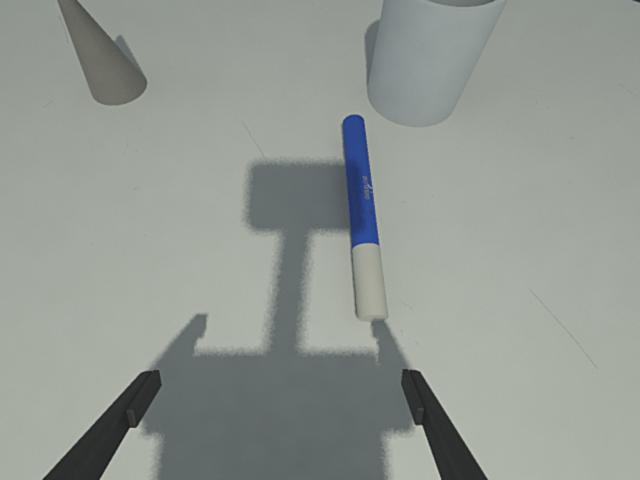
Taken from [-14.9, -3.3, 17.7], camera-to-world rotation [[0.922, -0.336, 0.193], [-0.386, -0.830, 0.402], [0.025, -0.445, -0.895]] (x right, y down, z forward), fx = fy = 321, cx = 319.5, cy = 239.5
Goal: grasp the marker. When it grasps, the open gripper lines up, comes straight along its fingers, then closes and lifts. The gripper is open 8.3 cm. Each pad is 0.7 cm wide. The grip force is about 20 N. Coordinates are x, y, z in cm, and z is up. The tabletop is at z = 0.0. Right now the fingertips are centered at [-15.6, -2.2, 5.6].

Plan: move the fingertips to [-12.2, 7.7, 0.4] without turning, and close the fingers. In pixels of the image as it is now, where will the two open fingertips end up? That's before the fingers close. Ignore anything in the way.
[220, 202] and [351, 203]

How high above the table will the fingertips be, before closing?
0.4 cm

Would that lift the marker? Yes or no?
No
